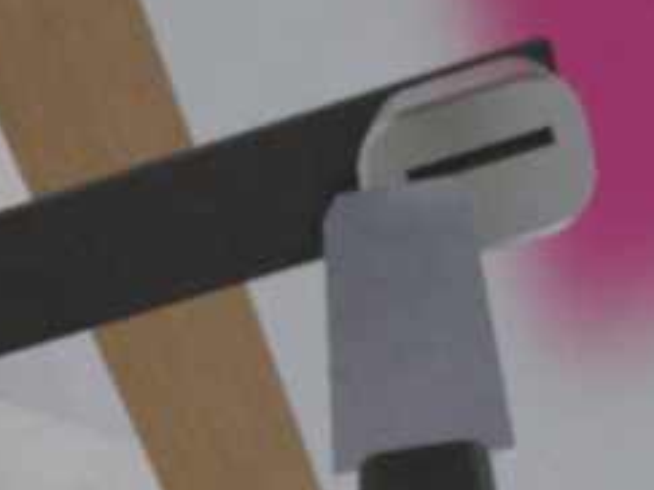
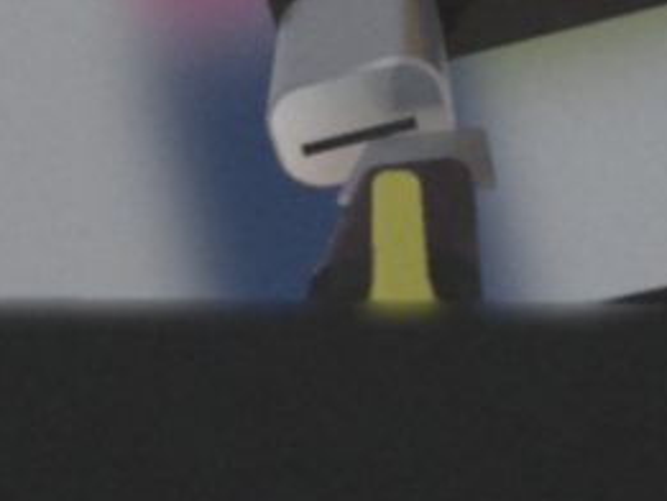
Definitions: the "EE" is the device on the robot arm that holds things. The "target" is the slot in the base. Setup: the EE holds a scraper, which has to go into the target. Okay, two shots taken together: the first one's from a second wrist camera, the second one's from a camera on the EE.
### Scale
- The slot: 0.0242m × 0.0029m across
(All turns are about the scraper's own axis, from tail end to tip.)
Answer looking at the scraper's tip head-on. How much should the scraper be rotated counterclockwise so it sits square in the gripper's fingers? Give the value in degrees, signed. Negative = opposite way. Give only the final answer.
9
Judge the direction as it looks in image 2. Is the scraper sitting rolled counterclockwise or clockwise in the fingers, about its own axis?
counterclockwise
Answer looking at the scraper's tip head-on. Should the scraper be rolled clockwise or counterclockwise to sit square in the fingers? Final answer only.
counterclockwise
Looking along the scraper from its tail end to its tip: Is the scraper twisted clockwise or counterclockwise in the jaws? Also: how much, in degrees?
counterclockwise, 9 degrees
